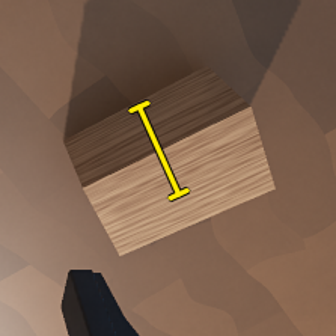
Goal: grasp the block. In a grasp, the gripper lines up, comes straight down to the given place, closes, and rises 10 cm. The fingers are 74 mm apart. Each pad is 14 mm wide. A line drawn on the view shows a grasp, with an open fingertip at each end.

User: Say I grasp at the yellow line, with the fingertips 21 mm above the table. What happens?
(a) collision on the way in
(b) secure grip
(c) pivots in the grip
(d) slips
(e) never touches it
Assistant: b
